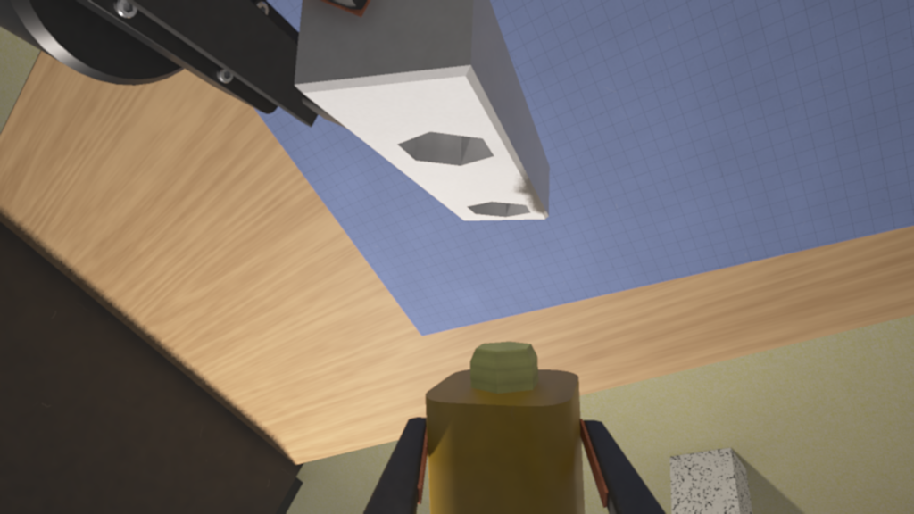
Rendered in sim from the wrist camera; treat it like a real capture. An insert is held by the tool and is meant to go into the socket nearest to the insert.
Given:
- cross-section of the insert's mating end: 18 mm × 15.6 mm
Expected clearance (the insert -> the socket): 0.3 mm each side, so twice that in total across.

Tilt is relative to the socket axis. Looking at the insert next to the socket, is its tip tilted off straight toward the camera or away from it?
Its tip is tilted off toward the camera.

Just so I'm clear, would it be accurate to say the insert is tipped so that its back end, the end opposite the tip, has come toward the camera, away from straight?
No

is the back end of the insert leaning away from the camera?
yes

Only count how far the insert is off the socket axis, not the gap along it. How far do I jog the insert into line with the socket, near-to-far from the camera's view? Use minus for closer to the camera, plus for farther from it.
+4.7 mm

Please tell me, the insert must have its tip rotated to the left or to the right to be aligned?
To the right.

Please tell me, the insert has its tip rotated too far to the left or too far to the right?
Too far to the left.

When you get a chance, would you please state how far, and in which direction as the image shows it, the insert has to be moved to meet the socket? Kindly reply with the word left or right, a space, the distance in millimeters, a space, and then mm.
left 2.3 mm

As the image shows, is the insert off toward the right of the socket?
Yes
